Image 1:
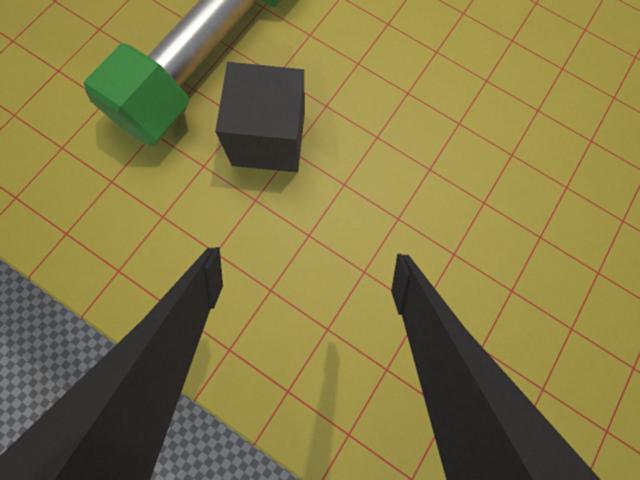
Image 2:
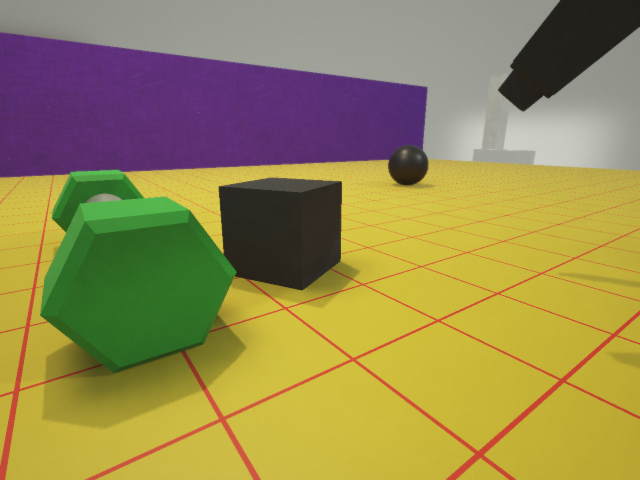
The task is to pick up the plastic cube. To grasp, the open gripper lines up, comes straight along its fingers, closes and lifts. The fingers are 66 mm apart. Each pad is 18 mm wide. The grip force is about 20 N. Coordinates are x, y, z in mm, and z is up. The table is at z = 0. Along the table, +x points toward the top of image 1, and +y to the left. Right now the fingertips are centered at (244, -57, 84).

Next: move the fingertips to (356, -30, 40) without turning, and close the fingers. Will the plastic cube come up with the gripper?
Yes.

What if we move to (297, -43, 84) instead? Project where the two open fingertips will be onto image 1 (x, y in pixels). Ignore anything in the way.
(196, 141) and (355, 148)

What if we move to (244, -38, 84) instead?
(170, 266) and (343, 272)

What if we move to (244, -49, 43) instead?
(224, 279) and (357, 283)

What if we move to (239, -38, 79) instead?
(175, 281) and (343, 286)

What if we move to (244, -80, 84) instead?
(281, 267) and (451, 272)

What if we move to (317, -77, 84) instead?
(278, 98) and (430, 105)
